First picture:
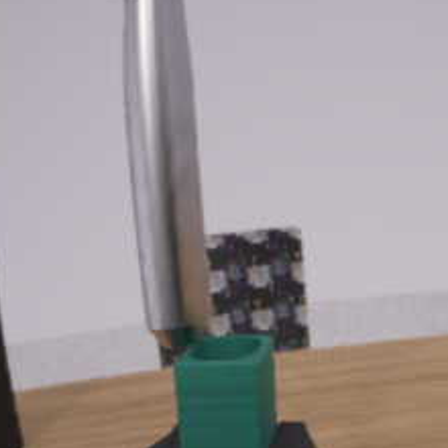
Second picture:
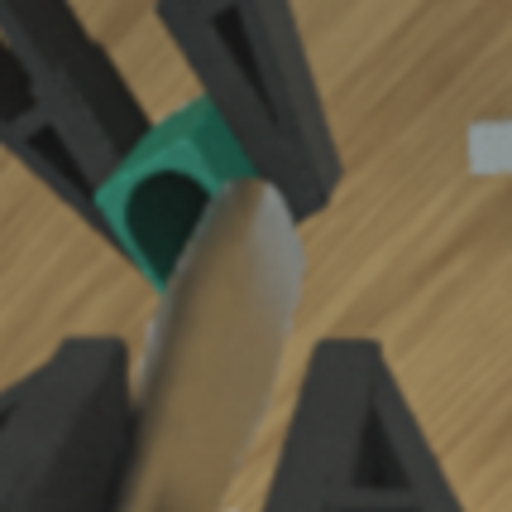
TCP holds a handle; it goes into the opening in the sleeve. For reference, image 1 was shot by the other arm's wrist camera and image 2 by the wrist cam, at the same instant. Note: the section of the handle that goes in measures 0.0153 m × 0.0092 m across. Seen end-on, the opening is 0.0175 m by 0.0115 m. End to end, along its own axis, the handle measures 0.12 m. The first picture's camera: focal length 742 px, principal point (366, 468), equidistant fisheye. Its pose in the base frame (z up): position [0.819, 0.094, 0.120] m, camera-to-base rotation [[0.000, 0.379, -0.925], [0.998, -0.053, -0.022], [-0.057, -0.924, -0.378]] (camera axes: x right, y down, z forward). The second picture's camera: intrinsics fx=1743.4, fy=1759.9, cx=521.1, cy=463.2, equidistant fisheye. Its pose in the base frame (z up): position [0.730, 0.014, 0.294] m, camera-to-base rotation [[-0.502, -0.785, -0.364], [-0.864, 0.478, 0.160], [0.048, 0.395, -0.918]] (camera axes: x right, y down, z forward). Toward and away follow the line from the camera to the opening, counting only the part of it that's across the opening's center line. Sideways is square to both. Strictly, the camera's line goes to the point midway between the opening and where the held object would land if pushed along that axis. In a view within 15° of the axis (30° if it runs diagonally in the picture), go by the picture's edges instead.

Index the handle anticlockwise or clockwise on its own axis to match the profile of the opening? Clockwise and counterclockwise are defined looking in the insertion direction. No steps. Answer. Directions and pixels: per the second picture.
anticlockwise
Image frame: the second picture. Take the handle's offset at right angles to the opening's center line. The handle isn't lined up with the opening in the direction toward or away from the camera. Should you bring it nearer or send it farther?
Farther
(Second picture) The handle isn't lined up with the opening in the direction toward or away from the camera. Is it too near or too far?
Too near
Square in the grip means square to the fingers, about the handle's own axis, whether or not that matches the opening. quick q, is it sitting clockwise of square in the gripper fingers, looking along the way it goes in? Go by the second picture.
no
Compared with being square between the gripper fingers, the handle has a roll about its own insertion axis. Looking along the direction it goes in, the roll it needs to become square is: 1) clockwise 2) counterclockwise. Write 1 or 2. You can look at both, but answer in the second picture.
1
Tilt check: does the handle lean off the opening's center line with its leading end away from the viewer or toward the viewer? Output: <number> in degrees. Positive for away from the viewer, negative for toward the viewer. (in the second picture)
3
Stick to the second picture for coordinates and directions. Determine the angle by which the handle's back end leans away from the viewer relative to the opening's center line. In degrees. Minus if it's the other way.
-3
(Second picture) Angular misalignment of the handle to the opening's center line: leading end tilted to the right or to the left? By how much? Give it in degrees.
left, 1°
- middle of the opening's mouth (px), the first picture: (226, 347)
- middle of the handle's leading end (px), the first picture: (182, 341)
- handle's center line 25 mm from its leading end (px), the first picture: (168, 200)
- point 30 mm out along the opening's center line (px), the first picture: (218, 169)
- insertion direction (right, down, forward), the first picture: [0.00, 0.92, 0.39]
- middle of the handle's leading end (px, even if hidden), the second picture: (260, 230)
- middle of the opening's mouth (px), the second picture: (184, 237)
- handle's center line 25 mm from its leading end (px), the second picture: (236, 294)
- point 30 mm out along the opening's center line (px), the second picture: (131, 323)
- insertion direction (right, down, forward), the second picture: [0.01, -0.41, 0.91]
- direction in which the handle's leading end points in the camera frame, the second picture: [-0.04, -0.39, 0.92]
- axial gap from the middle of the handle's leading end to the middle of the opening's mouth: 0.3 mm
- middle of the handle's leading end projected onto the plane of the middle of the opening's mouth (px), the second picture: (261, 229)
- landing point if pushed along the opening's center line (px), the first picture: (183, 343)
